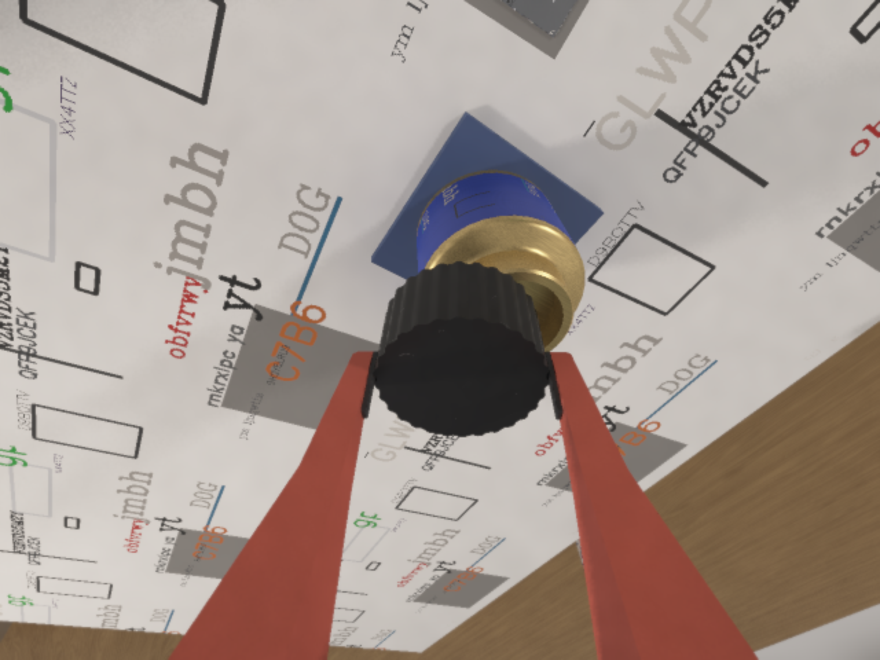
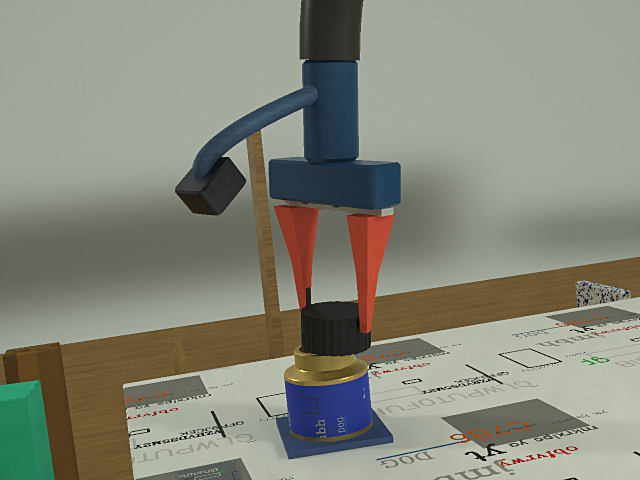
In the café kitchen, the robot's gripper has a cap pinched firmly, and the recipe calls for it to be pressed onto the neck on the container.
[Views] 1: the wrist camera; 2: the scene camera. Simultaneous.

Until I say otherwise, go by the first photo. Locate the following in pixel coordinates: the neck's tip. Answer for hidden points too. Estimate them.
[511, 323]

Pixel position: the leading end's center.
[460, 325]

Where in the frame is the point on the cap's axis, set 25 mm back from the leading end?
[461, 373]

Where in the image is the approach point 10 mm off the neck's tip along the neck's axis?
[516, 340]

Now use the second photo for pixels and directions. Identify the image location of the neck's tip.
[323, 347]

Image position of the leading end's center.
[336, 345]

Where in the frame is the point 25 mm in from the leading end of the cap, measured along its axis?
[335, 315]

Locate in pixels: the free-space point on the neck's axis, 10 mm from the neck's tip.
[322, 335]

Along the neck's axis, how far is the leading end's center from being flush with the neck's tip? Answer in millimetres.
5.2 mm

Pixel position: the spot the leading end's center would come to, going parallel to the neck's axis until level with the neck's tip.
[336, 351]

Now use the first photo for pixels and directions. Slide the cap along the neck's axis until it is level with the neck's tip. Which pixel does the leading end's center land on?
[459, 317]

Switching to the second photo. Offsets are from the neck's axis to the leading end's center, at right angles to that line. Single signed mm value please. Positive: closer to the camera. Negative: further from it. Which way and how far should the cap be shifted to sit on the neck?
-18.4

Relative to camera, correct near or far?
Far

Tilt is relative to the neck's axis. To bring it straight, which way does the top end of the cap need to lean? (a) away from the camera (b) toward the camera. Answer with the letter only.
a

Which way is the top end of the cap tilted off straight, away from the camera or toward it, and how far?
Toward the camera, 4 degrees

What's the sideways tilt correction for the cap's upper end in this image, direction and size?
Left, 4°

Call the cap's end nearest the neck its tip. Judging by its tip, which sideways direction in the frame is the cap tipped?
Left
